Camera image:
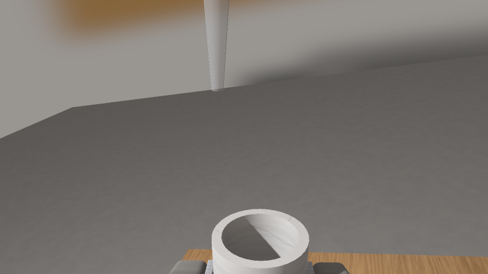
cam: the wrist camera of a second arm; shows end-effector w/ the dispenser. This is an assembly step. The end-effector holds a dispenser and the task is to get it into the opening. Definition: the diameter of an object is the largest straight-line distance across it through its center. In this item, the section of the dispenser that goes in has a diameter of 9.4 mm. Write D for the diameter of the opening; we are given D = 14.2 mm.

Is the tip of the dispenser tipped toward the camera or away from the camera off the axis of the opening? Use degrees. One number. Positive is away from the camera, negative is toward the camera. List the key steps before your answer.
If it were straight, the dispenser would be seen about 77° from end-on
It's seen about 79° from end-on
Its rear end leans 79 - 77 = 2° away from the camera, so its tip points toward the camera
Final answer: -2
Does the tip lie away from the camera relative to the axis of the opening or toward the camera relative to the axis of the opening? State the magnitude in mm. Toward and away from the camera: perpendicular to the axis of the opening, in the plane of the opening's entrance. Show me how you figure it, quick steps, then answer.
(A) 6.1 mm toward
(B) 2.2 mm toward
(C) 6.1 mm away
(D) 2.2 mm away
Tip at (217, 90), opening at (260, 234)
Gap along the axis ≈ 26.4 mm
Pushed straight in, it lands at (222, 228)
Its miss has a component of 7.1 px away from the camera
Scale that way ≈ 3.21 px/mm
Offset = 7.1 / 3.21 = 2.2 mm
Final answer: D
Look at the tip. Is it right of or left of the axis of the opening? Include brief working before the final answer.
Tip at (217, 90), opening at (260, 234)
Gap along the axis ≈ 26.4 mm
Pushed straight in, it lands at (222, 228)
Its miss has a component of 37.2 px left
Scale that way ≈ 5.39 px/mm
Offset = 37.2 / 5.39 = 6.9 mm
Final answer: left
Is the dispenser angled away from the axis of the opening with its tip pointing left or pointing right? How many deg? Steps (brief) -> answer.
Tip at (217, 90)
10 mm back along its center line: (216, 23)
If it were straight, that would be at (214, 23)
The difference has a component of 1.8 px right
At about 6.76 px/mm, that's 1.8 / 6.76 = 0.3 mm
Its rear end leans asin(0.3 / 10) = 2° that way, so its tip points left
Final answer: left, 2°
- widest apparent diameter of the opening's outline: 78 px
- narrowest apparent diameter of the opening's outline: 47 px
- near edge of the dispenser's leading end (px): (217, 91)
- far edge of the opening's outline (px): (258, 213)
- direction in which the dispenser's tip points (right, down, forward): [-0.03, 0.93, 0.36]
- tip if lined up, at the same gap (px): (261, 93)
